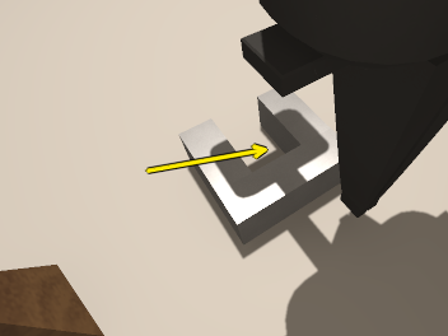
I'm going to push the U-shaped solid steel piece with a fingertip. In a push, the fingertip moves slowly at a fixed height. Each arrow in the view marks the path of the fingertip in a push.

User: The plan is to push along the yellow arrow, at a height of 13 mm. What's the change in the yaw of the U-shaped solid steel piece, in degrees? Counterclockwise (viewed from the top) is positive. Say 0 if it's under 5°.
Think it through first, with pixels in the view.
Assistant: The push goes from (148, 170) to (264, 149).
In the view, it goes mostly right.
The center of mass is at (270, 162).
The push's line passes above the center of mass.
Pushing right, above the center of mass, turns it clockwise.
Answer: -13
